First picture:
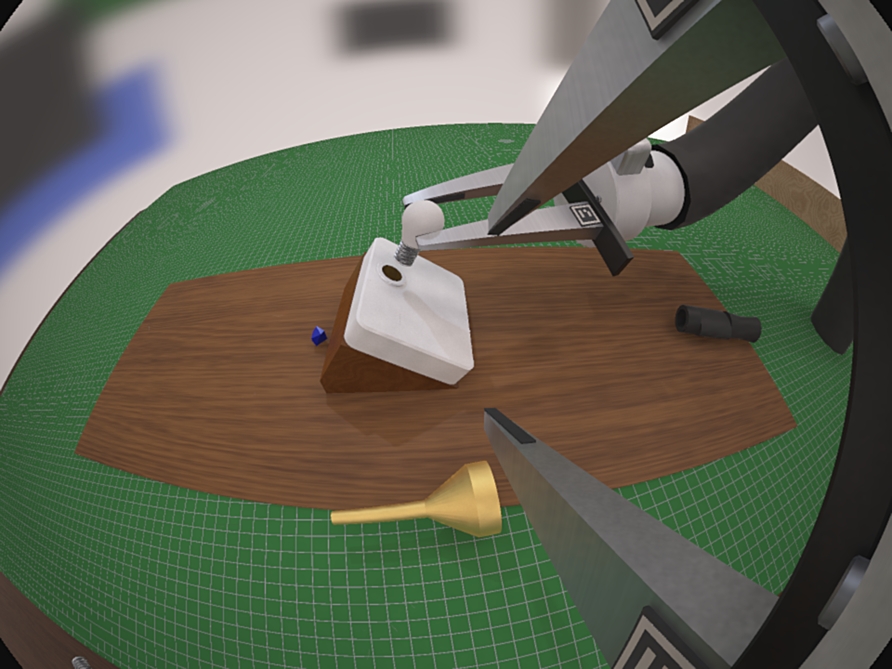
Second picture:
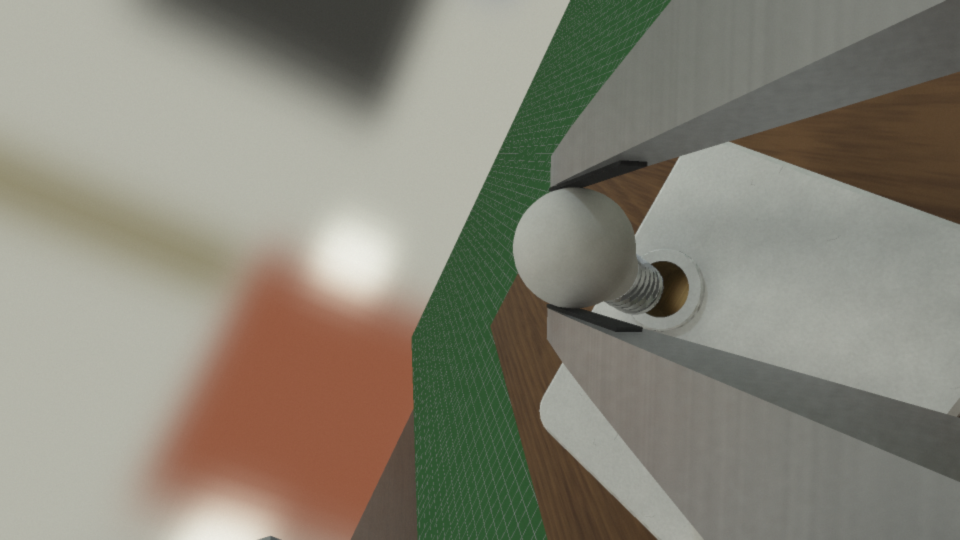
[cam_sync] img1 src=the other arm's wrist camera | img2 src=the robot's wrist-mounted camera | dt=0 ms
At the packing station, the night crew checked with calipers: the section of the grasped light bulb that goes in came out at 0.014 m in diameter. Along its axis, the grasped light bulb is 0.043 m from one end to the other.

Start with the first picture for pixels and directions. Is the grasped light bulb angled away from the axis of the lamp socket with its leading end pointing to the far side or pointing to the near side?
near side
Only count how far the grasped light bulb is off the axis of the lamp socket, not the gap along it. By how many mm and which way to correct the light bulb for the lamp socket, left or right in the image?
1 mm left
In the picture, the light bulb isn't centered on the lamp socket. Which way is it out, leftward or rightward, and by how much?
Rightward, 1 mm
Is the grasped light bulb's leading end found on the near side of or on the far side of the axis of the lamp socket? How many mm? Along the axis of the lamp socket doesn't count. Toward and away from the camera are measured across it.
near side, 1 mm
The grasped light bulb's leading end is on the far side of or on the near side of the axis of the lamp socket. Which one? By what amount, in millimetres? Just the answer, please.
near side, 1 mm
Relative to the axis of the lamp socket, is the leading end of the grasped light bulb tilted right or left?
right
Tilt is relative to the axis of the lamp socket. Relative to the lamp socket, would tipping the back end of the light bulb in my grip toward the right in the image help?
Yes
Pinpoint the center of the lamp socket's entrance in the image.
[392, 273]
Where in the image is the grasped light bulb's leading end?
[402, 261]
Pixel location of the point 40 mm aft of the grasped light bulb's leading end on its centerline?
[430, 206]
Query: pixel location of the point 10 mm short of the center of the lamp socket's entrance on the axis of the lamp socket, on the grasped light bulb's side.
[399, 262]
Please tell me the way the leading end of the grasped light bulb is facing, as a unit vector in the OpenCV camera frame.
[-0.47, 0.72, 0.51]
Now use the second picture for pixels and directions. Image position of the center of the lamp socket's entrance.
[660, 289]
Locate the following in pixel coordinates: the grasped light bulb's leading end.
[638, 289]
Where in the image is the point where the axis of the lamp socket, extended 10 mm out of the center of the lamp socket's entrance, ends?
[643, 283]
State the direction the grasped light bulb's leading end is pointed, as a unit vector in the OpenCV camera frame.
[0.66, 0.32, 0.68]
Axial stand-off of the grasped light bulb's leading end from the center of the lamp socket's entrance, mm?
13 mm
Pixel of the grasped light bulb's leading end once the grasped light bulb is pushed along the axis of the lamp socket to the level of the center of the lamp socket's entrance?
[660, 295]
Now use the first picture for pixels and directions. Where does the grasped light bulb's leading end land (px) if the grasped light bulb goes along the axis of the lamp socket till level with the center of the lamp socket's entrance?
[393, 274]
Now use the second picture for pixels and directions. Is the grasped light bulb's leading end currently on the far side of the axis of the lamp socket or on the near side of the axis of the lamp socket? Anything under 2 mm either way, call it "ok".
ok
